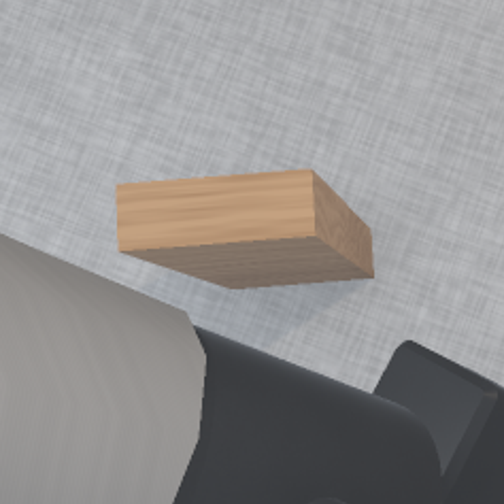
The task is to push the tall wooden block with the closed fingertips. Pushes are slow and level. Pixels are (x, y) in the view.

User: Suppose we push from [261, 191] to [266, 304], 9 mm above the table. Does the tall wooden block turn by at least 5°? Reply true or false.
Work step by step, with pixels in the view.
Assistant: In the view, it goes mostly down.
The center of mass is at [265, 238]. Projected to the push's height, it's at [295, 255].
The push's line passes left of the center of mass.
Pushing down, left of the center of mass, turns it counterclockwise.
Answer: true
